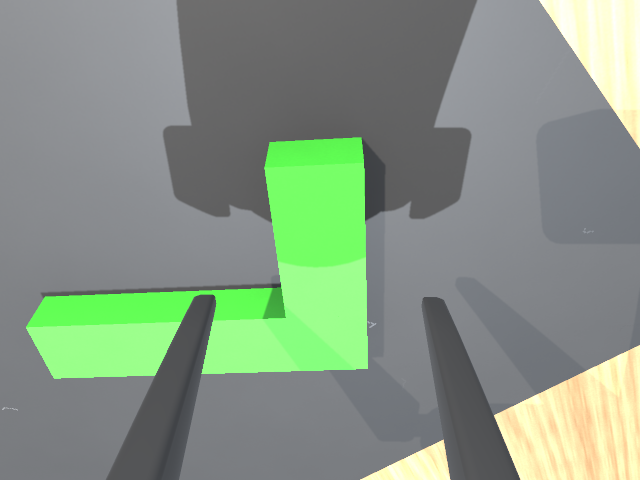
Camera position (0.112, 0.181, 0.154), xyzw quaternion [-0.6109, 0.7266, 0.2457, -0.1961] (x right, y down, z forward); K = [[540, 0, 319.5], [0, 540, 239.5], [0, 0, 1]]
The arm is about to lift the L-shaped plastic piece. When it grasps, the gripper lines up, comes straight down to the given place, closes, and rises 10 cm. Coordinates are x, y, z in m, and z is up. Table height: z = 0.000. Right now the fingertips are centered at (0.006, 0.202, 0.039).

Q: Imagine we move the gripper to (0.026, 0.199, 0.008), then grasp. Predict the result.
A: It's held firmly, and lifts cleanly.

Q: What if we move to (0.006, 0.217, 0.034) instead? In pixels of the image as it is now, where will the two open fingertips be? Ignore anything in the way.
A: (172, 294) and (371, 296)

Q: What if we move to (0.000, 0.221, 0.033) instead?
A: (167, 310) and (360, 312)

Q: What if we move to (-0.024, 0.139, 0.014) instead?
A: (427, 293) and (601, 295)

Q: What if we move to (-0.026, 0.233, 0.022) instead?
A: (166, 343) and (333, 345)

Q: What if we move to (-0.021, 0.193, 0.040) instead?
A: (268, 363) and (457, 365)
